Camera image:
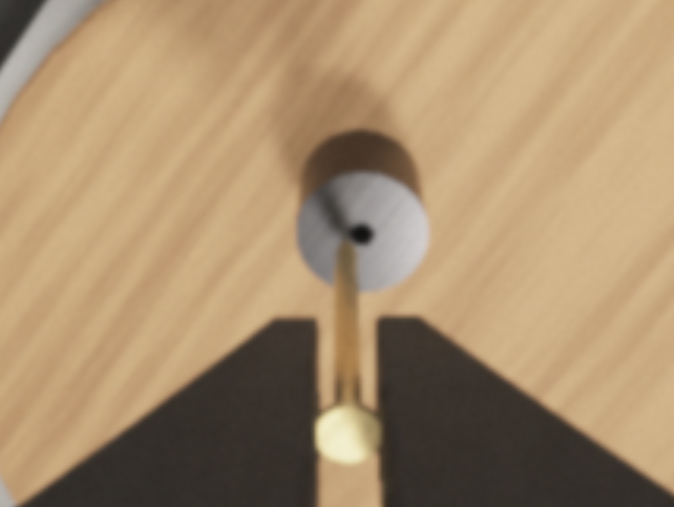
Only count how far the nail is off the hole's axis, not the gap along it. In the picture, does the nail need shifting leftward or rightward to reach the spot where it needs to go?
It needs shifting rightward.
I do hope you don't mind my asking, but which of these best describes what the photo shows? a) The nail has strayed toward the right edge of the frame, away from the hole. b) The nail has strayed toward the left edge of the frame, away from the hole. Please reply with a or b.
b
